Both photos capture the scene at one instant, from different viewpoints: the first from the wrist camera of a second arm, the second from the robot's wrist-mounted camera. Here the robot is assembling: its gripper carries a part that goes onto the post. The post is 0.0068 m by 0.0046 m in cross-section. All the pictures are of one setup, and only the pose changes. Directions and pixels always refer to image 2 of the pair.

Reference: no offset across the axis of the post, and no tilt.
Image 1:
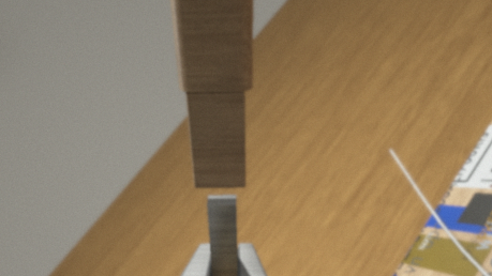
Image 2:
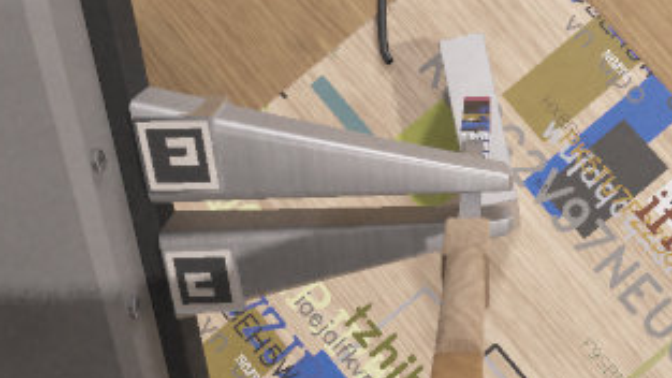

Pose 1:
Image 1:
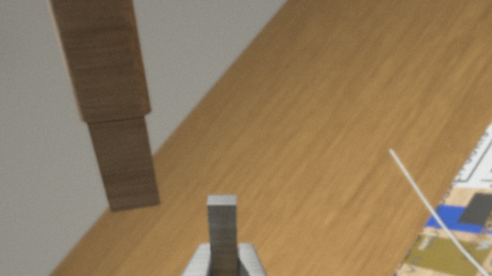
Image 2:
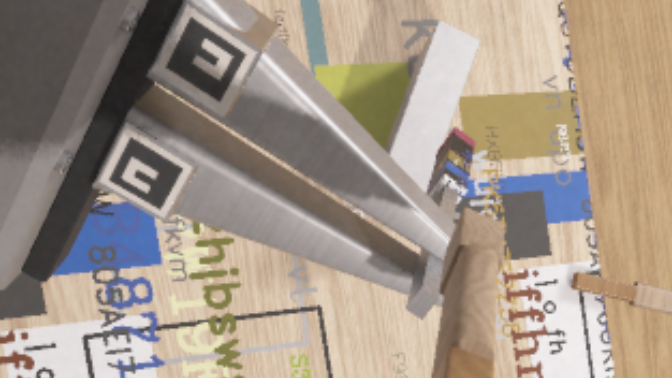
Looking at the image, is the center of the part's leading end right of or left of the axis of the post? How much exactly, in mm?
9 mm right
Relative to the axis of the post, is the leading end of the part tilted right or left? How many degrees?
1 degree left
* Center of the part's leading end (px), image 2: (474, 237)
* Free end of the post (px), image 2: (422, 304)
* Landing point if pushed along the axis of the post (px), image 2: (474, 237)

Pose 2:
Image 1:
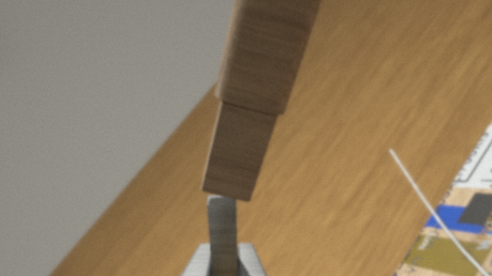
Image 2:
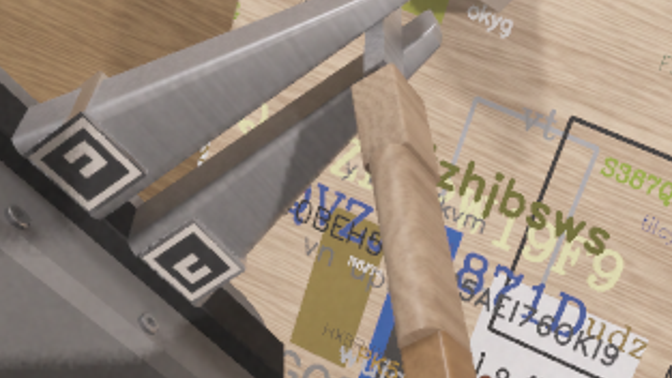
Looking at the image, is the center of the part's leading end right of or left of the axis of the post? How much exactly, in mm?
1 mm right
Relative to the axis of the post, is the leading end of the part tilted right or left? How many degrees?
7 degrees left
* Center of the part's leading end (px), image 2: (388, 94)
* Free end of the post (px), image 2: (384, 80)
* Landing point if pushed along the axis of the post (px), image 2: (387, 86)

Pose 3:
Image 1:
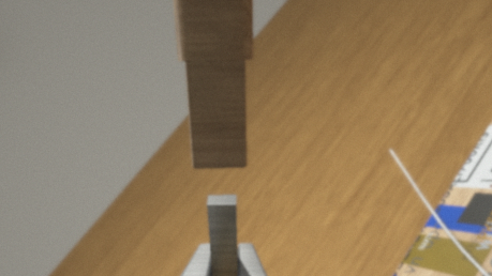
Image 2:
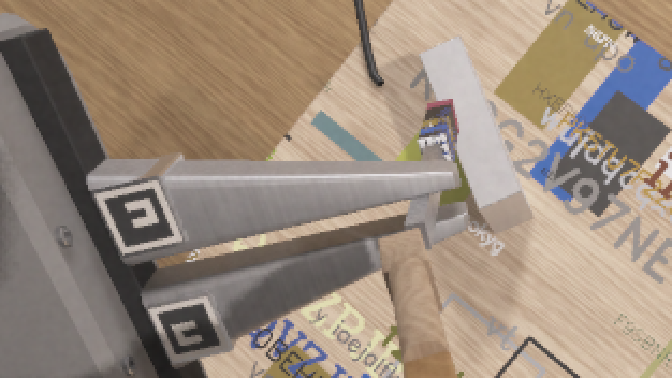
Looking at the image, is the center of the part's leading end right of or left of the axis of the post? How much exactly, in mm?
2 mm left
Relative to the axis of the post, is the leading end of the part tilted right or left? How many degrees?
9 degrees left
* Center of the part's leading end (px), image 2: (405, 257)
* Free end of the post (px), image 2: (417, 237)
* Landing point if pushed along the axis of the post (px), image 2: (409, 239)

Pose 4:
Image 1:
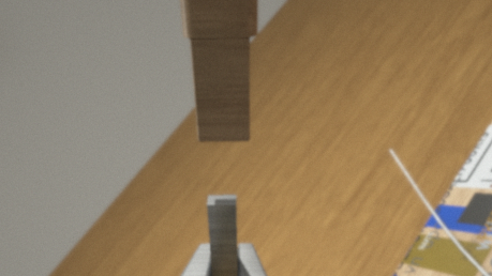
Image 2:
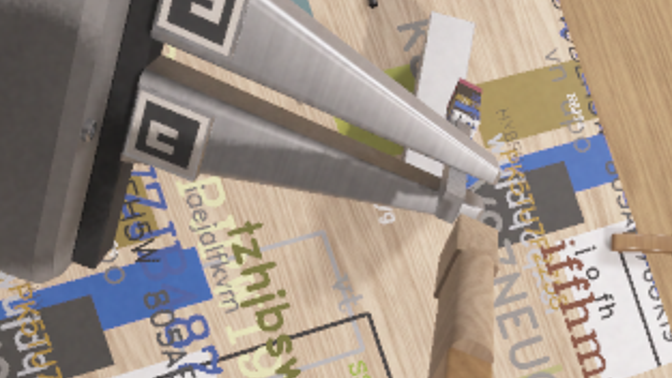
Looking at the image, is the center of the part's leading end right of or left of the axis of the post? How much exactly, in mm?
5 mm right
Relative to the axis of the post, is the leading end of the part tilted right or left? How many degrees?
0 degrees
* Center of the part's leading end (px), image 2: (468, 244)
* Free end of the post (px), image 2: (449, 208)
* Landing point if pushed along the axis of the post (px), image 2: (470, 222)

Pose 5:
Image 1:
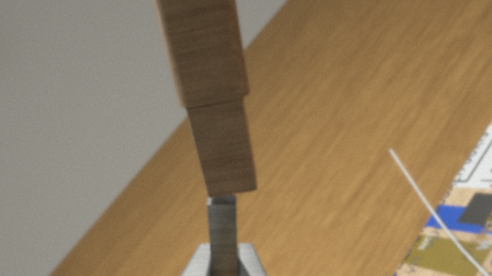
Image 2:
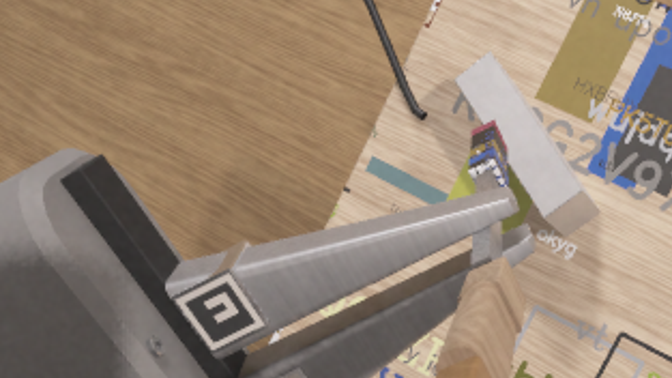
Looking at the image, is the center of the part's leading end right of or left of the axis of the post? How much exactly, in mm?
2 mm right
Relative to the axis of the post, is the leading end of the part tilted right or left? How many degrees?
4 degrees right
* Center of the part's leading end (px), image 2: (497, 286)
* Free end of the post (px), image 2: (487, 273)
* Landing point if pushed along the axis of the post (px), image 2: (497, 280)
